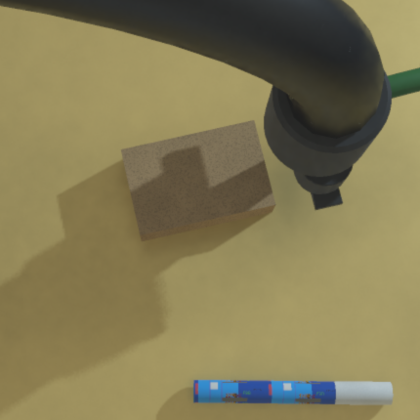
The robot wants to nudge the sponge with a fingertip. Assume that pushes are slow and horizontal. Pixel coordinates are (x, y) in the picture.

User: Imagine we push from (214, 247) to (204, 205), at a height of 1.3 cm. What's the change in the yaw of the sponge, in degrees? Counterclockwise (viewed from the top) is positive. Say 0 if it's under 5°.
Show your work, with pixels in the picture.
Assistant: In the picture, it goes mostly up.
The center of mass is at (197, 181).
The push's line passes through the center of mass.
Pushing up, through the center of mass, slides it with almost no turn.
Answer: 0
